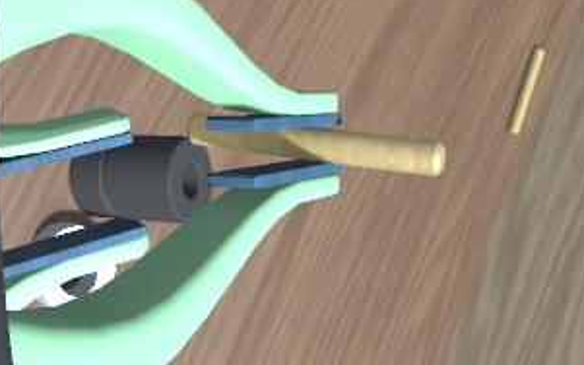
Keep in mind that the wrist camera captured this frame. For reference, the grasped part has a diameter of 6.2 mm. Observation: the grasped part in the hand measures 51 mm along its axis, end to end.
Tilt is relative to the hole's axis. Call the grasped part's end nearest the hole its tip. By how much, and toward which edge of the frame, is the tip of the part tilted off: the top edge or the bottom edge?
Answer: 5° toward the top edge

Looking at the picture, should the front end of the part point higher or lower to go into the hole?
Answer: lower

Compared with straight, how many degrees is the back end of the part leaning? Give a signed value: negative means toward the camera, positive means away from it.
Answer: +4°

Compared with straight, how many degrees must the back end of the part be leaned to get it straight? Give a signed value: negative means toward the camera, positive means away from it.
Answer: -4°

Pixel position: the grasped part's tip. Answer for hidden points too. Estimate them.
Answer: (192, 127)

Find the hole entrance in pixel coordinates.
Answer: (192, 180)

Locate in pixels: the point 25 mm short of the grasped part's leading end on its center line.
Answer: (309, 143)

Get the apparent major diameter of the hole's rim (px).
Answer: 35

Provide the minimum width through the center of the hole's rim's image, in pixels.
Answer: 18

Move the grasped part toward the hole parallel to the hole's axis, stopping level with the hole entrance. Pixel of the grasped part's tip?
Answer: (191, 127)

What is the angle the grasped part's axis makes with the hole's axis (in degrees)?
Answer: 7
